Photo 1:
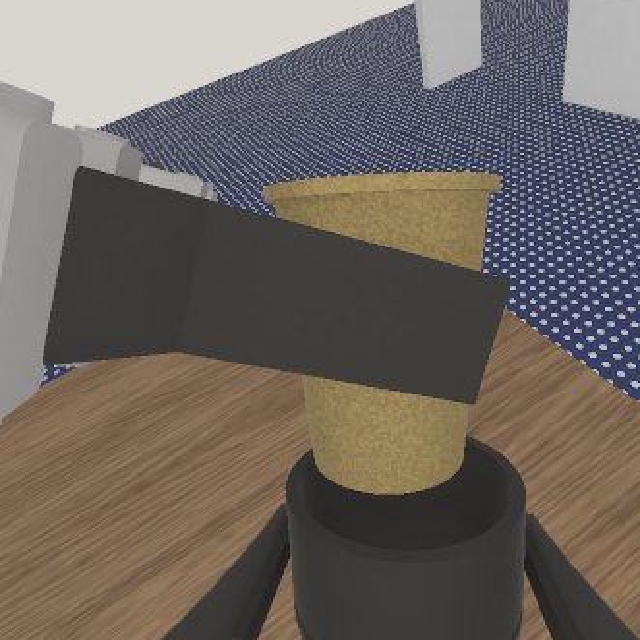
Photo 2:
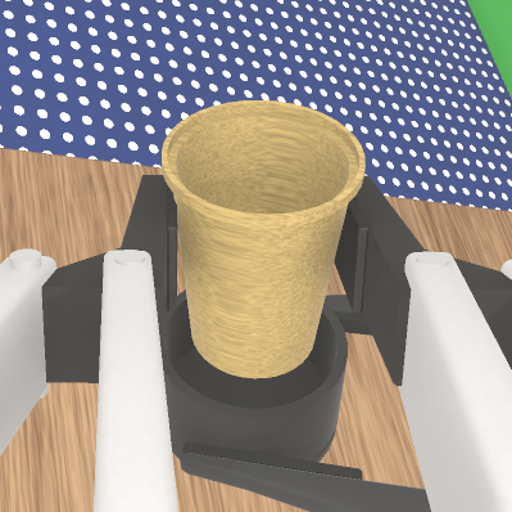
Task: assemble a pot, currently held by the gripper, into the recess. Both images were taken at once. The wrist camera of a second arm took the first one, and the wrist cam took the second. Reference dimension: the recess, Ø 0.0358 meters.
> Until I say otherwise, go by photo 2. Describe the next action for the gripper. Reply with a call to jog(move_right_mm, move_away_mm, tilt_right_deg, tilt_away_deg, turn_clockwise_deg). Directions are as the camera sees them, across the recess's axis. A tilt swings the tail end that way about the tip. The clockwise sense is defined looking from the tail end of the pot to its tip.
jog(-0.3, 2.4, 0, 0, 0)
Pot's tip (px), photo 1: [388, 450]
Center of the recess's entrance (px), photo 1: [402, 476]
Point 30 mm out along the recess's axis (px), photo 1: [398, 305]
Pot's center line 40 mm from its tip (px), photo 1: [380, 210]
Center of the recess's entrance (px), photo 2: [250, 339]
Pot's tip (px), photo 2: [252, 330]
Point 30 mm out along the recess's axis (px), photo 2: [257, 228]
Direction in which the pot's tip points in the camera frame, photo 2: [0.02, 0.81, 0.59]
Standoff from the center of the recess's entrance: 5.1 mm
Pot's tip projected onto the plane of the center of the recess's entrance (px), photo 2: [251, 348]
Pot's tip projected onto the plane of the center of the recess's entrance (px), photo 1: [388, 478]

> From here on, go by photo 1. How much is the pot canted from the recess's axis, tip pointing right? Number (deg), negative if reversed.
0.2
